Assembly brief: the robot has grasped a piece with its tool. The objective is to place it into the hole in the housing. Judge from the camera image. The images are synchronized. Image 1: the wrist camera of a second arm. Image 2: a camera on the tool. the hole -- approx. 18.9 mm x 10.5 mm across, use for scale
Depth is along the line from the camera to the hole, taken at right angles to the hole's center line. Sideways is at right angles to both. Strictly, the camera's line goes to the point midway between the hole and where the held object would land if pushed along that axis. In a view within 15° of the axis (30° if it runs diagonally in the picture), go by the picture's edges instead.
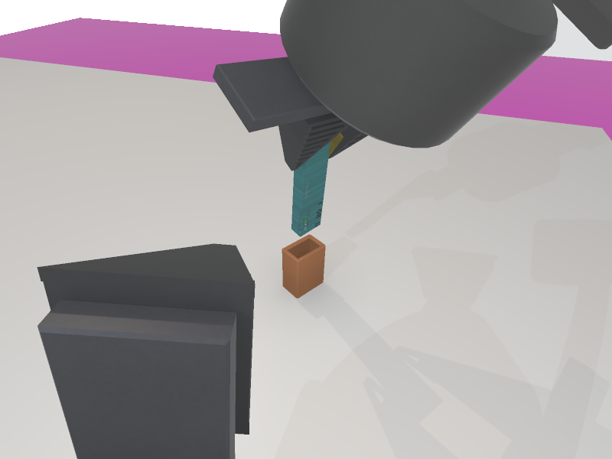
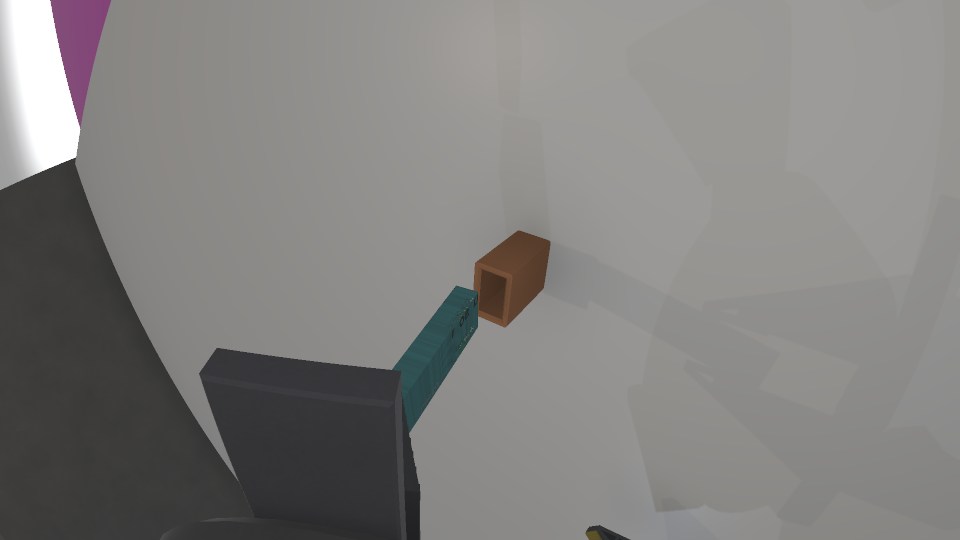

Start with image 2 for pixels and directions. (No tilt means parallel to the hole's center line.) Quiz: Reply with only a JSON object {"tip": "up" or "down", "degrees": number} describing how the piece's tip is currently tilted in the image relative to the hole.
{"tip": "up", "degrees": 10}
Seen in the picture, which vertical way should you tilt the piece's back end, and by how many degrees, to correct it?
Up, 10°
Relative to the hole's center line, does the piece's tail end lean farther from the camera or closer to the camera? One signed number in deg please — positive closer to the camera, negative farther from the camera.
1
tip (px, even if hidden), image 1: [305, 227]
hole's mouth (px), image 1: [303, 246]
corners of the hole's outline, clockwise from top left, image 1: [287, 249], [309, 237], [320, 244], [298, 257]
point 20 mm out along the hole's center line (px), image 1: [304, 221]
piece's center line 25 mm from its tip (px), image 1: [308, 198]
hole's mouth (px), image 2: [490, 295]
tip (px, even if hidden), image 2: [468, 305]
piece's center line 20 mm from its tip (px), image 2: [442, 341]
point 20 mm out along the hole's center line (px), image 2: [460, 322]
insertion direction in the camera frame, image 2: [0.53, -0.42, 0.74]
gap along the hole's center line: 13 mm
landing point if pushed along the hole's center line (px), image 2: [487, 288]
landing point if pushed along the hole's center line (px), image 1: [305, 244]
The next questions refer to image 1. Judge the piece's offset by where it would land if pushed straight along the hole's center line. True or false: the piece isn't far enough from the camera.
False
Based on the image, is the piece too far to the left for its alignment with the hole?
No
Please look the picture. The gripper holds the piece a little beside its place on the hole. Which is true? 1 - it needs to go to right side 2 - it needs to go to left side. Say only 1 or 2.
2
